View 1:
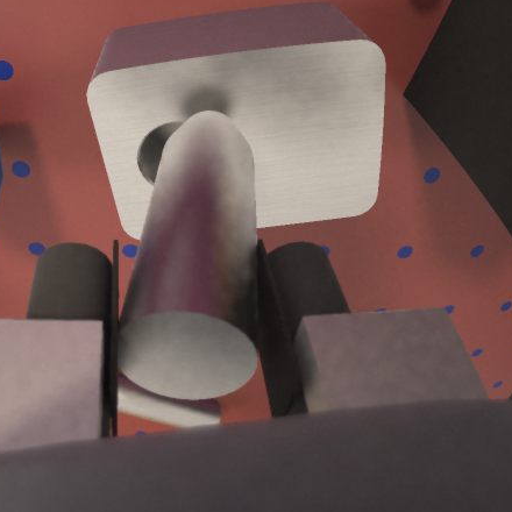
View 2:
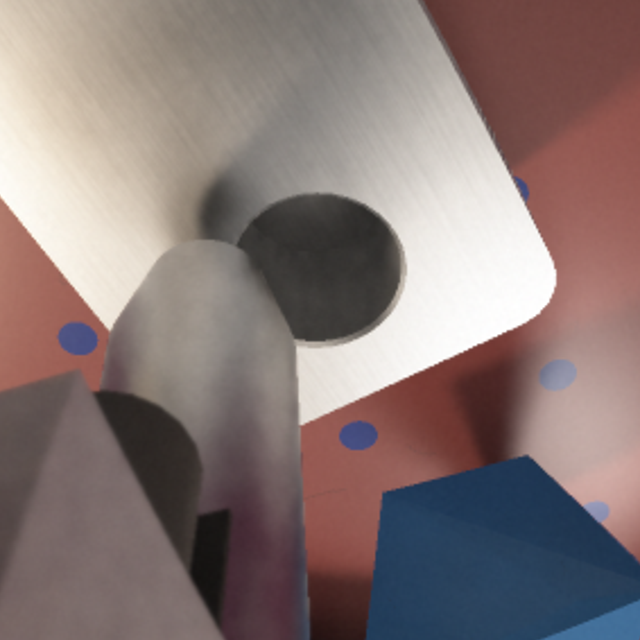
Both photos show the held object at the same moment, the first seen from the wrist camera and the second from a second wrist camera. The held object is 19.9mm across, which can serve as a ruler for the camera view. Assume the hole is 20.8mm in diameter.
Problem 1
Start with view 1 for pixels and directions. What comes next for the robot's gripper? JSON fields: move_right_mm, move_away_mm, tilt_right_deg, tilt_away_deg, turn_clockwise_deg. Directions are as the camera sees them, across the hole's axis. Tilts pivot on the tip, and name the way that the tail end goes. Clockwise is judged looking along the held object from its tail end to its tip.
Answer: {"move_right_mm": -7.9, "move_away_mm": 10.3, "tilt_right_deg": 6, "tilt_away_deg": 1, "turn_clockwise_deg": 0}
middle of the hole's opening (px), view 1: [179, 159]
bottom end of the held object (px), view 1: [210, 136]
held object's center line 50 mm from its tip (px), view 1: [193, 288]
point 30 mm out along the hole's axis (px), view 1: [179, 233]
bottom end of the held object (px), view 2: [206, 288]
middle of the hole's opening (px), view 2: [316, 274]
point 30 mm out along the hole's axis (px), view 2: [323, 434]
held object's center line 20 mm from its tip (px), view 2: [197, 412]
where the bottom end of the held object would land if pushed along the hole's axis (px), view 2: [210, 255]
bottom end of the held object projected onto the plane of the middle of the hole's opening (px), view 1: [208, 121]
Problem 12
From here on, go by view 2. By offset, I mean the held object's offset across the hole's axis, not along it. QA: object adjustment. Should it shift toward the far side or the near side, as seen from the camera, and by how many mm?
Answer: Far side, 2.0 mm
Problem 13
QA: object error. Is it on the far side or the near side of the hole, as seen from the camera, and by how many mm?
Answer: Near side, 2.0 mm
